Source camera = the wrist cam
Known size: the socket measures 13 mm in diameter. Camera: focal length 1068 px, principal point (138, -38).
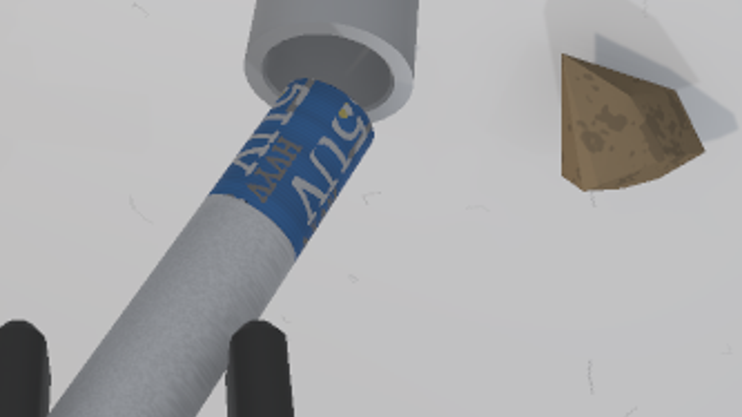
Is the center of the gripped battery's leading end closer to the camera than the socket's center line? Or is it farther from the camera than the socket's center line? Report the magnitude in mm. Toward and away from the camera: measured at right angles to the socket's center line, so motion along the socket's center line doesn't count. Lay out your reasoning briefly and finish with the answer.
Leading end at (330, 112), socket at (327, 76)
Gap along the axis ≈ 2.0 mm
Pushed straight in, it lands at (332, 97)
Its miss has a component of 19.2 px farther from the camera
Scale that way ≈ 5.74 px/mm
Offset = 19.2 / 5.74 = 3.3 mm
Answer: 3.3 mm farther

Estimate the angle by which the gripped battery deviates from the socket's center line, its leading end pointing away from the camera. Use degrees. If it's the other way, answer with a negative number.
-2
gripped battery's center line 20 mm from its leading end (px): (229, 259)
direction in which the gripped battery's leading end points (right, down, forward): [0.58, -0.64, 0.51]
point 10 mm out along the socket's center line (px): (316, 157)
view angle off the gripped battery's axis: 59°
